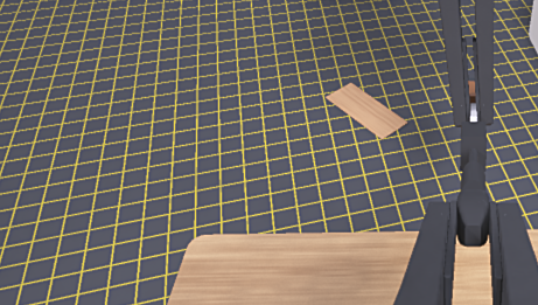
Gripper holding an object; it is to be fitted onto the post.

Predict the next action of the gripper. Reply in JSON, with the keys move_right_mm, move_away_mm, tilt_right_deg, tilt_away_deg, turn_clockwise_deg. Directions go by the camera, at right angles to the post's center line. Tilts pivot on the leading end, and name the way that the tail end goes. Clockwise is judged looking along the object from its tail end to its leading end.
{"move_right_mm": 0.0, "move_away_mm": 0.0, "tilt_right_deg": 0, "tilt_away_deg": 0, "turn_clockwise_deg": 0}
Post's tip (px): x=473, y=124
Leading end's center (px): x=473, y=137
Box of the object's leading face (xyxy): [461, 121, 485, 154]
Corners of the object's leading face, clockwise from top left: x=461, y=121, x=485, y=121, x=484, y=154, x=461, y=153
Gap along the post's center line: 19.1 mm
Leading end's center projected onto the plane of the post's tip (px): x=473, y=124
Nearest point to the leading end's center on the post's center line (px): x=473, y=137
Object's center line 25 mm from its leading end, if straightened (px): x=473, y=158
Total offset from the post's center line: 0.0 mm
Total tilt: 0°
